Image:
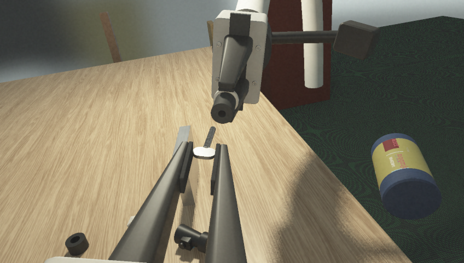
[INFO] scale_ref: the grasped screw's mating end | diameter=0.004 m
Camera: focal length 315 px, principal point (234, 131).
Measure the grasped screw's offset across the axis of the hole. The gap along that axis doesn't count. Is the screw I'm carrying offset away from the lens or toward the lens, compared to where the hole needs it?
It's offset away from the lens.

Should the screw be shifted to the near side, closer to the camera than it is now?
Yes
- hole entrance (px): (221, 114)
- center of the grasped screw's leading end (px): (213, 128)
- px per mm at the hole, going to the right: 1.5
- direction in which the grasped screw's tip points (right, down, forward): [0.11, -0.48, 0.87]
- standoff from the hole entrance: 2.7 mm
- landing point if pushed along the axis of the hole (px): (213, 126)
